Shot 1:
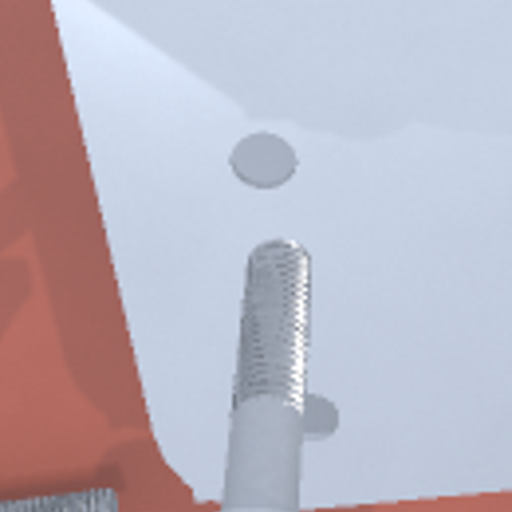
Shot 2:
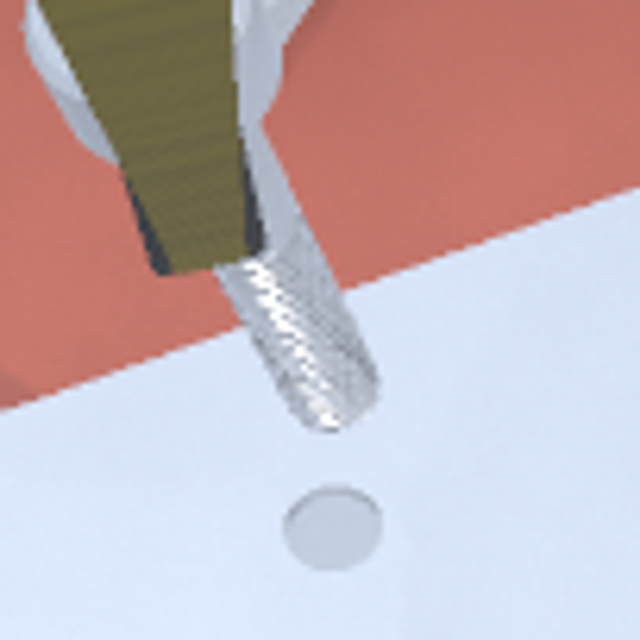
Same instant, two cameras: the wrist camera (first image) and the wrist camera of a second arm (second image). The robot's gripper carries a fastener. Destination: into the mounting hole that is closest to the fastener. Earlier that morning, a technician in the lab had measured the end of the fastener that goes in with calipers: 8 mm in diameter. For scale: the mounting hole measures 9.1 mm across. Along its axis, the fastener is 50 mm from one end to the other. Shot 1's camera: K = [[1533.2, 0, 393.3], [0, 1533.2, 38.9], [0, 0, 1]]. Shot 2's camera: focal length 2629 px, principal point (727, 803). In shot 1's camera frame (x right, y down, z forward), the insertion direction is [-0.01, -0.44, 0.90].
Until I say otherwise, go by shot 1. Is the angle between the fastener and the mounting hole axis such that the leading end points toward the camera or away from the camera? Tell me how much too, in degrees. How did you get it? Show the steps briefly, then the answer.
If it were straight, the fastener would be seen about 34° from end-on
It's seen about 42° from end-on
Its rear end leans 42 - 34 = 8° away from the camera, so its leading end points toward the camera
Answer: toward, 8 degrees
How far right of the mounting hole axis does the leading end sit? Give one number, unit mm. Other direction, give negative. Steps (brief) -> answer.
Leading end at (280, 261), mounting hole at (263, 161)
Gap along the axis ≈ 28.4 mm
Pushed straight in, it lands at (292, 144)
Its miss has a component of 26.0 px right
Scale that way ≈ 7.3 px/mm
Offset = 26.0 / 7.3 = 3.6 mm
Answer: 3.6
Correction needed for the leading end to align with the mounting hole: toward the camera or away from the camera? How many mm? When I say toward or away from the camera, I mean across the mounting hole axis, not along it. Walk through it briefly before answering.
Shot 1: leading end at (280, 261), mounting hole at (263, 161)
Shot 2: leading end at (334, 391), mounting hole at (333, 528)
Let g be the gap along the axis, d the offset away from shot 1's camera, and s the offset to the right in shot 1
s ≈ 3.6 mm
In shot 1 it looks 11.7 mm out along the axis: 0.51 g + 0.86 d - 0.01 s = 11.7
In shot 2 it looks 2.8 mm across the axis (right is positive): -0.99 d - 0.1 s = 2.8
Solving: g = 28.4 mm, d = -3.2 mm
Answer: away, 3.2 mm
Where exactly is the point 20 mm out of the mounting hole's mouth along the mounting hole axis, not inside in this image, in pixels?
(253, 241)
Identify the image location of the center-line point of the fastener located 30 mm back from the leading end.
(264, 457)
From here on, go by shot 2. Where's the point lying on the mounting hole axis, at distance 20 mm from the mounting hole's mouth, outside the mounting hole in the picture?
(305, 413)
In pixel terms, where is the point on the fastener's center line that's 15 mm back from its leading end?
(284, 293)
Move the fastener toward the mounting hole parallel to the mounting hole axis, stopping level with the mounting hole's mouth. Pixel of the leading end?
(372, 557)
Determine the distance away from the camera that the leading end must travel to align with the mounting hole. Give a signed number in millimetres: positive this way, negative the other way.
3.8
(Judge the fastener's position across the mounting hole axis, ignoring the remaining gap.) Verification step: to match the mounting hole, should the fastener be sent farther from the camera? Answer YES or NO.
YES
